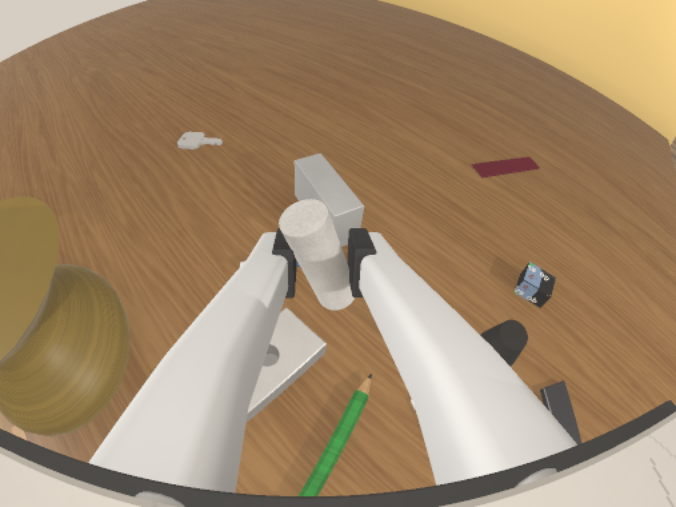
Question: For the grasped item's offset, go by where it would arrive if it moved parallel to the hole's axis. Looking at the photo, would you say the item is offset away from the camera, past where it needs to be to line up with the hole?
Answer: No
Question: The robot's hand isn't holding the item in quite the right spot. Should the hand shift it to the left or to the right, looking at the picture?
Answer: It should shift it to the left.
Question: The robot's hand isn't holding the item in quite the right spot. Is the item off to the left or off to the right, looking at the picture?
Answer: It's off to the right.
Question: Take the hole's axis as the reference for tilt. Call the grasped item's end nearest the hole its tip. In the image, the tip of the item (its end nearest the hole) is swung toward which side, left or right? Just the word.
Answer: right
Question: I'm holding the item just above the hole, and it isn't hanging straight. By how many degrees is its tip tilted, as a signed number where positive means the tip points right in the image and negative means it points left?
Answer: 18°
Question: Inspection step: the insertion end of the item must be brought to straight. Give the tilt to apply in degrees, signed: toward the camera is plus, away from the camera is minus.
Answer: -4°
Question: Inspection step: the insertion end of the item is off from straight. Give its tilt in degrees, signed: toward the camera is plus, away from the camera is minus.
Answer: 4°
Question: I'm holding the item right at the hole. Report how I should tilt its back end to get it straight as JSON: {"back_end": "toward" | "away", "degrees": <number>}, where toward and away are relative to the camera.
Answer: {"back_end": "toward", "degrees": 4}
